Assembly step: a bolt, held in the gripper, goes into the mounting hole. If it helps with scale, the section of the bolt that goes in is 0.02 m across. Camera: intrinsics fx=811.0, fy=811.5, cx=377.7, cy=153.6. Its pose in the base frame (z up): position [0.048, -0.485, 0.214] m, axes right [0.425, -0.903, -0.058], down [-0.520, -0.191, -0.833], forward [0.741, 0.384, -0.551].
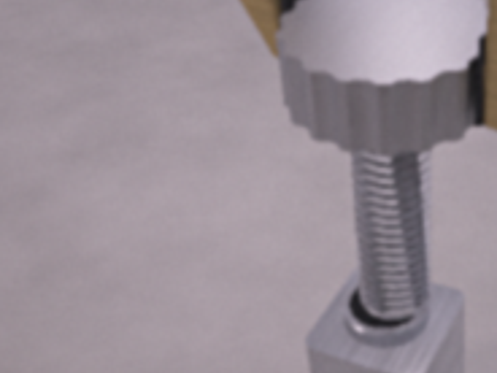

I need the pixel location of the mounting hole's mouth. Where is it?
(385, 302)

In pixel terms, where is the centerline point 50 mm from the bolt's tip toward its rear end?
(391, 150)

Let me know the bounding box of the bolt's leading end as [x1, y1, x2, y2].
[362, 271, 427, 320]

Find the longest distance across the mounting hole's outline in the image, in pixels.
73 px

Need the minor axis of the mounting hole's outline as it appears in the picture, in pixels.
51 px

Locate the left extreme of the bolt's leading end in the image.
(362, 297)

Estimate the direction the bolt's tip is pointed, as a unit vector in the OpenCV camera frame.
[0.03, 0.80, 0.60]

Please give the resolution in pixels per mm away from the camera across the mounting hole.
2.5

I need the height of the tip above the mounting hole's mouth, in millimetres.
0.7 mm

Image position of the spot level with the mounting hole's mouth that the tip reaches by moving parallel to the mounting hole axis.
(395, 297)

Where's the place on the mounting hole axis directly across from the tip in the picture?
(385, 300)

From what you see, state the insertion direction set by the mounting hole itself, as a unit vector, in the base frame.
[0.00, 0.00, -1.00]

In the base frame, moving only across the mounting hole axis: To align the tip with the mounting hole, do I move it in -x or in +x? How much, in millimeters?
-x, 2.8 mm

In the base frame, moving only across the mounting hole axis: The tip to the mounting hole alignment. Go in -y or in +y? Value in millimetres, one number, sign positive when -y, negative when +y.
-1.8

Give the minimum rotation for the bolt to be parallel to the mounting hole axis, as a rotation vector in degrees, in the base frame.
[-3, 3, 0]

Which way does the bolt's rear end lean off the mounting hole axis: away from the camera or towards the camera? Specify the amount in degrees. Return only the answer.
towards, 3.5°

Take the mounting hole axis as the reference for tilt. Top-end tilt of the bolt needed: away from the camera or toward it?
The top end needs tilting 3.5° away from the camera.

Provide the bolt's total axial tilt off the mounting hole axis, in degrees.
3.8°
